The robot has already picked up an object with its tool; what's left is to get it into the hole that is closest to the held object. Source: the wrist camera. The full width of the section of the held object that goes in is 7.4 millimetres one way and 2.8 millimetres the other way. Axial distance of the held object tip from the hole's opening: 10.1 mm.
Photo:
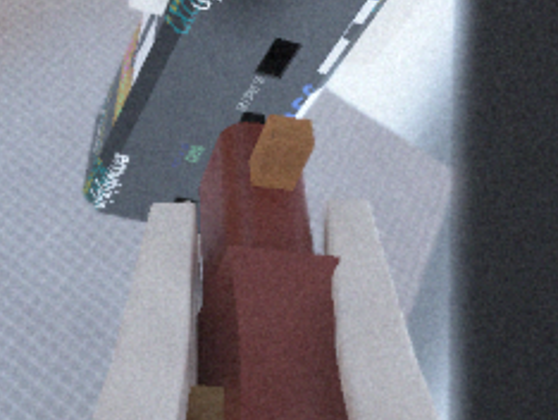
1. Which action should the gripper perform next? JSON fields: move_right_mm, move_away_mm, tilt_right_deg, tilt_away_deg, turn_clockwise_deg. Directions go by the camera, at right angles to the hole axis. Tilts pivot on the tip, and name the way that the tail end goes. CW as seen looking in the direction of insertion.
{"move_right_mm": 4.0, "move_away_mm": -1.4, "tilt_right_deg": -5, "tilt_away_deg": 6, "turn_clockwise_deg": 5}
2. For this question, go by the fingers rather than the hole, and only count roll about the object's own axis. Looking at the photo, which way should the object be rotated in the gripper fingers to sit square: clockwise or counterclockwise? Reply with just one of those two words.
counterclockwise
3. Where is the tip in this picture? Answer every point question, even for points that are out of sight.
[245, 130]
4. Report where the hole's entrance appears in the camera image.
[277, 59]
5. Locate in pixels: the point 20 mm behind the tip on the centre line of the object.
[257, 282]
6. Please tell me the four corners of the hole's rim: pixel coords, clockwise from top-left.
[277, 39], [300, 45], [278, 78], [255, 72]
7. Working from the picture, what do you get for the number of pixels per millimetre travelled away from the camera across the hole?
4.6
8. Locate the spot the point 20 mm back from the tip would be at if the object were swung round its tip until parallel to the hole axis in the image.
[240, 291]
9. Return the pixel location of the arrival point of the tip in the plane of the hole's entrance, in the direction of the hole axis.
[248, 65]
